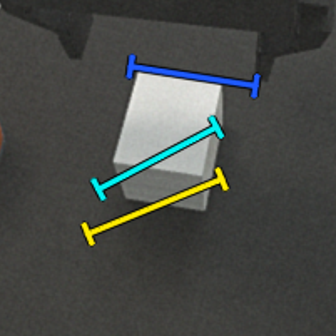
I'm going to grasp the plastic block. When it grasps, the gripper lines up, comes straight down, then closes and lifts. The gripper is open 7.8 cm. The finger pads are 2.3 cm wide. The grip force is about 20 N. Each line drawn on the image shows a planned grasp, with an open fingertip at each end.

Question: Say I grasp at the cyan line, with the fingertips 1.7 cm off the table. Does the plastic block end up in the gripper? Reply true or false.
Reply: false
